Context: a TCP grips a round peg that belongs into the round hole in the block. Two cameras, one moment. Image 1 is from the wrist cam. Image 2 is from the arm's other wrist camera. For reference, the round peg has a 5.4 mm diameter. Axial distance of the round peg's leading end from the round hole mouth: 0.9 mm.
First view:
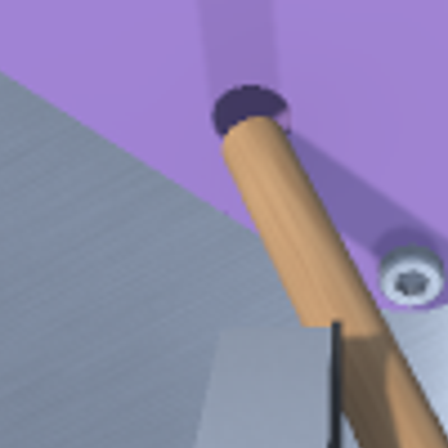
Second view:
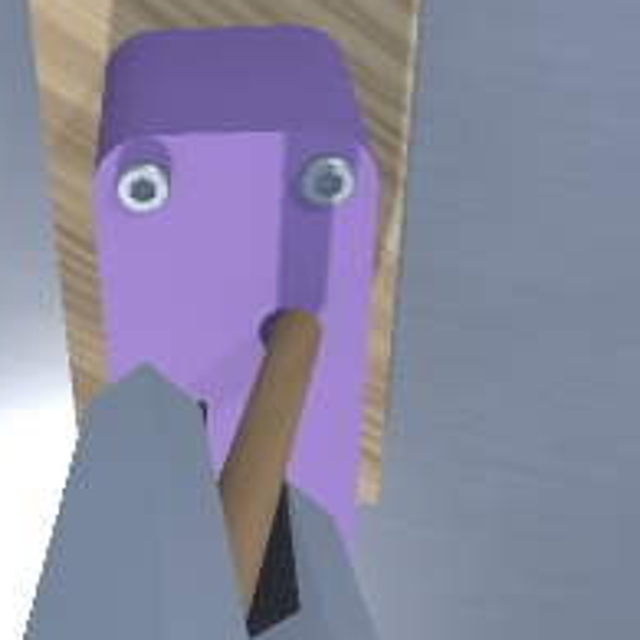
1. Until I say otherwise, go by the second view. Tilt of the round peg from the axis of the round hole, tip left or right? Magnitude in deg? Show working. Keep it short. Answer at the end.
Tip at (298, 329)
30 mm back along its center line: (257, 459)
If it were straight, that would be at (328, 533)
The difference has a component of 59.4 px left
At about 11.0 px/mm, that's 59.4 / 11.0 = 5.4 mm
Its rear end leans asin(5.4 / 30) = 10° that way, so its tip points right
So: 10° right
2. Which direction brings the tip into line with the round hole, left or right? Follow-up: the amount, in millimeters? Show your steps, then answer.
Tip at (298, 329), round hole at (287, 331)
Gap along the axis ≈ 0.9 mm
Pushed straight in, it lands at (298, 324)
Its miss has a component of 11.7 px right
Scale that way ≈ 8.74 px/mm
Offset = 11.7 / 8.74 = 1.3 mm
So: 1.3 mm left
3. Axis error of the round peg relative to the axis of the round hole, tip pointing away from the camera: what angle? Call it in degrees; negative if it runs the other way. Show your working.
Tip at (298, 329)
30 mm back along its center line: (257, 459)
If it were straight, that would be at (328, 533)
The difference has a component of 66.9 px toward the camera
At about 7.79 px/mm, that's 66.9 / 7.79 = 8.6 mm
Its rear end leans asin(8.6 / 30) = 17° that way, so its tip points away from the camera
So: 17
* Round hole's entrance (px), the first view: (252, 119)
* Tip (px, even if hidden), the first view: (252, 141)
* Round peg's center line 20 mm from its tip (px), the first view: (331, 298)
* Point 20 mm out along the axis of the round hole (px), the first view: (236, 284)
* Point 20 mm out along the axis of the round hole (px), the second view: (303, 456)
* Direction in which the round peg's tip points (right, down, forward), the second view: [0.23, -0.30, 0.93]
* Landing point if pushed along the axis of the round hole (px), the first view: (252, 134)
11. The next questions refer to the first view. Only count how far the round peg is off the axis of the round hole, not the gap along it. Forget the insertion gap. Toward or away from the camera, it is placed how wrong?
Too far away from the camera
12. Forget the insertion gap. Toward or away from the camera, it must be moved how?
Toward the camera
